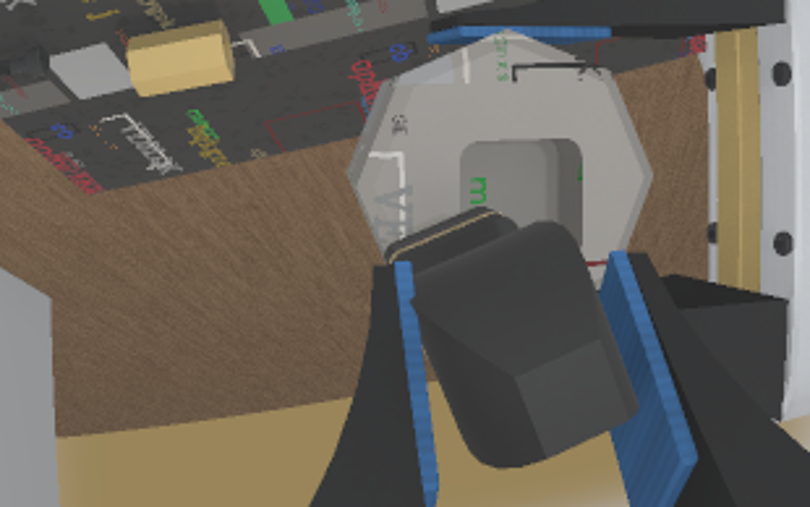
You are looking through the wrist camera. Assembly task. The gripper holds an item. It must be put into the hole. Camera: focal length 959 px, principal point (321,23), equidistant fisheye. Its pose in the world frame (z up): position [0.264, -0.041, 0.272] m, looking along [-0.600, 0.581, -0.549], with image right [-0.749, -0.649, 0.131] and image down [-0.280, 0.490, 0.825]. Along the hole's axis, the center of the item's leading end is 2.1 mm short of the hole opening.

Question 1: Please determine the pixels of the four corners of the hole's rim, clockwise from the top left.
(459,141), (581,137), (582,261), (460,267)
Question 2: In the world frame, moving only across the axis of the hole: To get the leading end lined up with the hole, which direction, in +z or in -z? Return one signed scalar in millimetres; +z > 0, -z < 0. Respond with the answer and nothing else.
-8.5
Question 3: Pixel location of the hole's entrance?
(522,202)
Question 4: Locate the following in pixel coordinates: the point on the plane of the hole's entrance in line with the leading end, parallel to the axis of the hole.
(453,274)
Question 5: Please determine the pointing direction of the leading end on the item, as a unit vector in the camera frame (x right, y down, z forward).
[-0.02, 0.09, 1.00]
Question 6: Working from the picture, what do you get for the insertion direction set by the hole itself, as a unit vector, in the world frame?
[-0.61, 0.64, -0.47]
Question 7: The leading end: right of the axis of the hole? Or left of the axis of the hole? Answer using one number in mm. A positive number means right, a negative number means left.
-11.2
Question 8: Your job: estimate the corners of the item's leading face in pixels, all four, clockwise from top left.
(383,248), (485,204), (525,303), (424,347)
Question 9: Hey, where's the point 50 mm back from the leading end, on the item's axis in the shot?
(528,353)
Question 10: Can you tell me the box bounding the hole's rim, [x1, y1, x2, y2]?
[459, 137, 582, 267]
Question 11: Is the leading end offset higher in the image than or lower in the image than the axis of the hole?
lower
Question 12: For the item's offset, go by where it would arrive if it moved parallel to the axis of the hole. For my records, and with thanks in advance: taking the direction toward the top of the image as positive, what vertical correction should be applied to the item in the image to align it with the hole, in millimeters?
+11.3 mm
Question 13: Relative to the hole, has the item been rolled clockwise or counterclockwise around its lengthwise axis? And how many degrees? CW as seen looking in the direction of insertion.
counterclockwise, 21 degrees
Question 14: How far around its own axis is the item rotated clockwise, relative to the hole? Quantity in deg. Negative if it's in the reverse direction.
-21
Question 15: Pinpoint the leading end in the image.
(455,276)
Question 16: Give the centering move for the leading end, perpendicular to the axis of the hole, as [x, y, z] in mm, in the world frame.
[-6.0, -12.0, -8.5]
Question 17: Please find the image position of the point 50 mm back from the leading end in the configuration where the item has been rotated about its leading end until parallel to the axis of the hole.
(528,353)
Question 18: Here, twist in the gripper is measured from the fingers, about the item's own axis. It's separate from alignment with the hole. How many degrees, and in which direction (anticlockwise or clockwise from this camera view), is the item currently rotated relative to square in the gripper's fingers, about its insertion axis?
21°, anticlockwise
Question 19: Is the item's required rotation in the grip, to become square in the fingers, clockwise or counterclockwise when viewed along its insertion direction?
Clockwise
